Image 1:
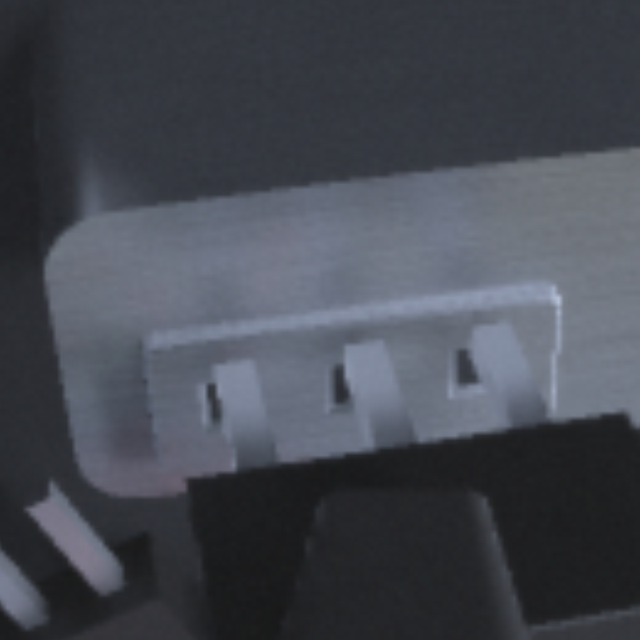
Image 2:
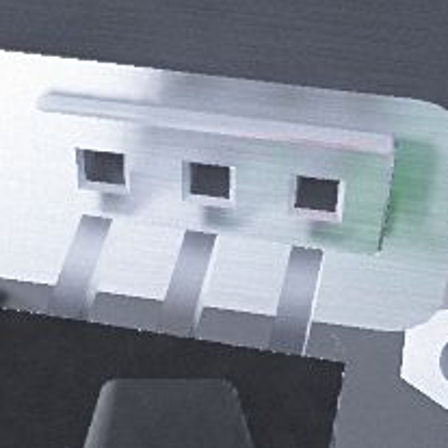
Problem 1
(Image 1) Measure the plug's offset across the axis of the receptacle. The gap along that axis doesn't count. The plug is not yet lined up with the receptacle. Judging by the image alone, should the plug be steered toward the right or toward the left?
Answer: Toward the left

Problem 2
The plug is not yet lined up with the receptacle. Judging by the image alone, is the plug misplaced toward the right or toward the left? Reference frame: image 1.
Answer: Toward the right

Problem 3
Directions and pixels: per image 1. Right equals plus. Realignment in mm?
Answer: -1.3 mm

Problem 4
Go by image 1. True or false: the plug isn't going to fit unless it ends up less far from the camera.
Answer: False

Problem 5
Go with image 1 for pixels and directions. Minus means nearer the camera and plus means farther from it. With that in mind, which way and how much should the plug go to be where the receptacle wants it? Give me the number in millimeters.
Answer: +5.9 mm

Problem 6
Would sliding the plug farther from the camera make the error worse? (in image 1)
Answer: No
